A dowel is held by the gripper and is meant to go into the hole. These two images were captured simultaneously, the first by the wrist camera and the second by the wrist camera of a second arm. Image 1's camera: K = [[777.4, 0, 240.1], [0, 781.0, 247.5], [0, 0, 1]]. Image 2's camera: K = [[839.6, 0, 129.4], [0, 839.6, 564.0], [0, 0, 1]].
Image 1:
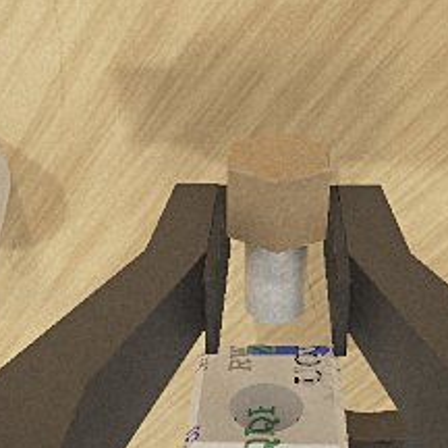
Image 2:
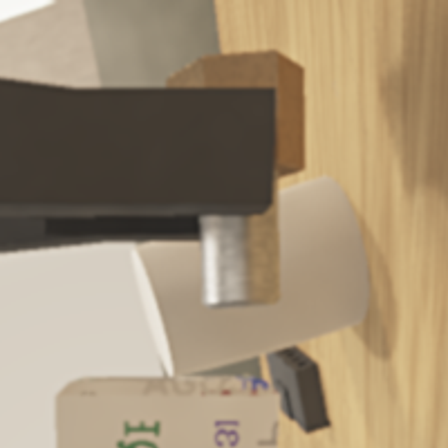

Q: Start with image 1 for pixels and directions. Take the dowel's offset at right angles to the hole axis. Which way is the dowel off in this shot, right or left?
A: It's off to the right.
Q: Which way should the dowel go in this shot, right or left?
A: It should go left.
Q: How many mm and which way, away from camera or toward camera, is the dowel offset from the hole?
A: 18 mm away from the camera.
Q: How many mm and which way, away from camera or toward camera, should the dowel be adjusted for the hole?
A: 18 mm toward the camera.
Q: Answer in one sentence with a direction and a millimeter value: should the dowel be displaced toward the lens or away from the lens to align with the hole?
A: It should be displaced 18 mm toward the lens.
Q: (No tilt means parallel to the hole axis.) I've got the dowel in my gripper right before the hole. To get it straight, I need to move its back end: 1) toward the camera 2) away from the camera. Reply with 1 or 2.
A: 2
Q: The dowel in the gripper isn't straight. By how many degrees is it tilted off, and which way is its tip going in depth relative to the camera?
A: 3°, tip away from the camera
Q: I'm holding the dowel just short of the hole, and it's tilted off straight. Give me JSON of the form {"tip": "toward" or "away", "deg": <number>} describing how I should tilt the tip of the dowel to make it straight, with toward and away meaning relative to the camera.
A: {"tip": "toward", "deg": 3}
